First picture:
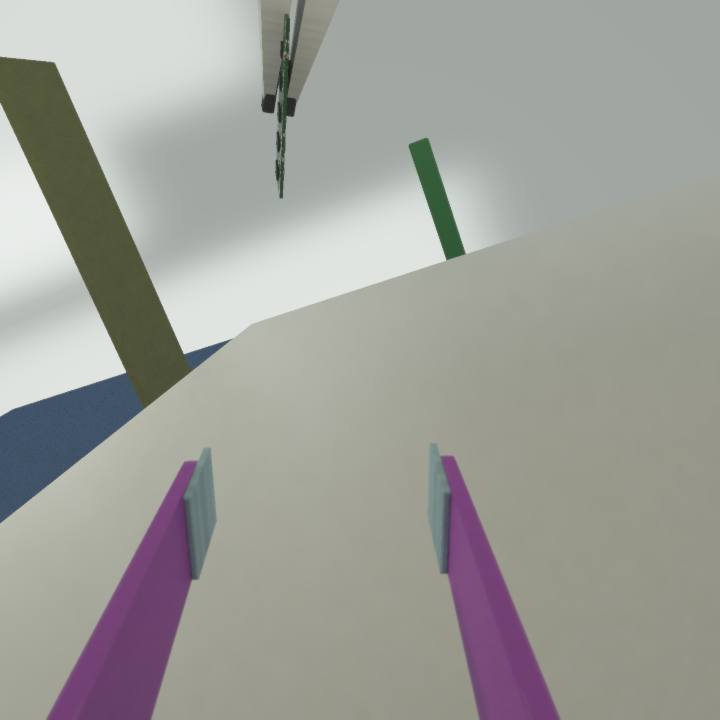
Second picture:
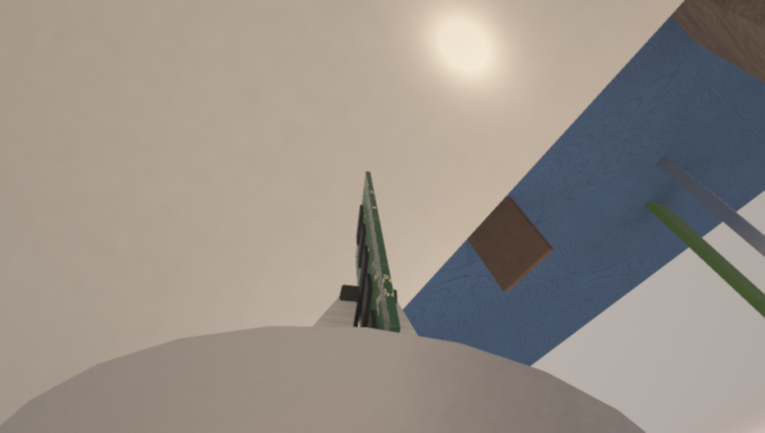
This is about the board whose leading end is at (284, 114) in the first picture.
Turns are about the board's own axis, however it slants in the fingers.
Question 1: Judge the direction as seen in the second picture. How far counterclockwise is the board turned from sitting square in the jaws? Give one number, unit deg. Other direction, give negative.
+6
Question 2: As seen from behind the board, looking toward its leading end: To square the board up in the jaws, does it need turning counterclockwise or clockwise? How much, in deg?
6 deg counterclockwise
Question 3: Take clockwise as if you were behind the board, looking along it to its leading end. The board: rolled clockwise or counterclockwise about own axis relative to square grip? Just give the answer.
clockwise
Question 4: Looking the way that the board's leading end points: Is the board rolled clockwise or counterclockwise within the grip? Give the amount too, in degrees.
6 deg clockwise
